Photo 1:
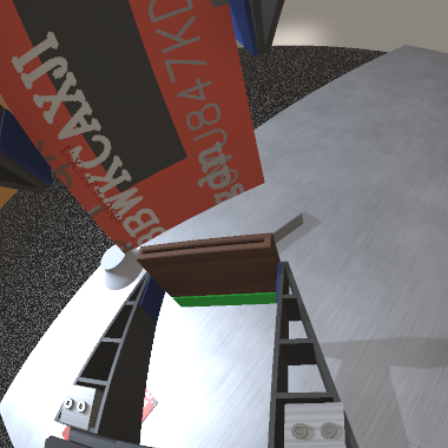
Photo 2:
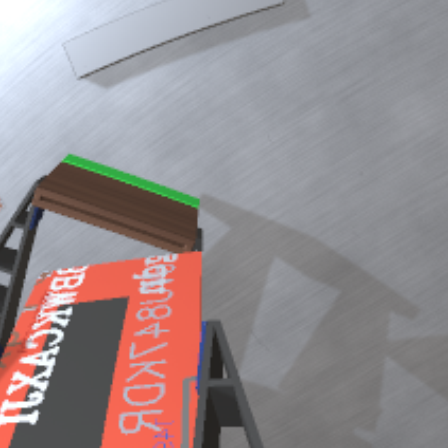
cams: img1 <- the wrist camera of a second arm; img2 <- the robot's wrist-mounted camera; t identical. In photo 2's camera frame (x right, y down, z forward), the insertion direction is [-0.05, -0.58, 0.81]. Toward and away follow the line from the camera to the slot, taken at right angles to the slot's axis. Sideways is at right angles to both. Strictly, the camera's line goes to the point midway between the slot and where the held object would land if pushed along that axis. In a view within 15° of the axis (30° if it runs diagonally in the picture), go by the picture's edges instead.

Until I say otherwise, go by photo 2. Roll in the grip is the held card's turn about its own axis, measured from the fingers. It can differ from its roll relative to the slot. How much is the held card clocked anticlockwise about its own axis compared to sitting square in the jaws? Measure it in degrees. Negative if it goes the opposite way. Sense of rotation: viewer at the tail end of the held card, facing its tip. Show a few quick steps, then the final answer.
Across its tip, its midline runs from x=45, y=272 to x=197, y=252
Square in the fingers, that would run from x=45, y=273 to x=197, y=251
So it's rolled about 1° clockwise
=> -1
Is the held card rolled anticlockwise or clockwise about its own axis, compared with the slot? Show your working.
Across its tip, its midline runs from x=45, y=272 to x=197, y=252
Matched to the slot, that would run from x=44, y=238 to x=192, y=286
So it's rolled about 29° anticlockwise
=> anticlockwise
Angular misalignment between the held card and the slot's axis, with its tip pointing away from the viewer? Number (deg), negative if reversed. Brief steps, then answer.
Tip at x=118, y=262
50 mm back along its center line: x=93, y=359
If it were straight, that would be at x=88, y=351
The difference has a component of 6.4 px away from the viewer
At about 3.21 px/mm, that's 6.4 / 3.21 = 2.0 mm
Its tail end leans asin(2.0 / 50) = 2° that way, so its tip points toward the viewer
=> -2
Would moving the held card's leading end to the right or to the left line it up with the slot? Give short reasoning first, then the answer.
Tip at x=118, y=262, slot at x=112, y=222
Gap along the axis ≈ 20.5 mm
Pushed straight in, it lands at x=128, y=237
Its miss has a component of 20.0 px to the right
Scale that way ≈ 2.79 px/mm
Offset = 20.0 / 2.79 = 7.2 mm
=> left
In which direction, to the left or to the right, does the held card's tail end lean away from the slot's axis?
right
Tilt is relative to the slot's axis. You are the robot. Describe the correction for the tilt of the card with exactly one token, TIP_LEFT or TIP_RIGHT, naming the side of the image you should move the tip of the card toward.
TIP_RIGHT
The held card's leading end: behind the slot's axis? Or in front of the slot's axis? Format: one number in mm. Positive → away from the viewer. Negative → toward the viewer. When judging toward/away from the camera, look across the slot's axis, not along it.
3.0
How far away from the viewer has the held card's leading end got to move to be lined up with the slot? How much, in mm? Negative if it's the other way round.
-3.0
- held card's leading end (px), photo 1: x=193, y=216
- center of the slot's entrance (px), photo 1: x=198, y=245
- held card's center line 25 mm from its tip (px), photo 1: x=164, y=160
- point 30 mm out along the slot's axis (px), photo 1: x=166, y=192
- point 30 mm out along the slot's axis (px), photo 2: x=95, y=258
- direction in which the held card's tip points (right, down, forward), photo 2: [-0.07, -0.62, 0.78]
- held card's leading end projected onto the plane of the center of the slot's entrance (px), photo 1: x=212, y=251
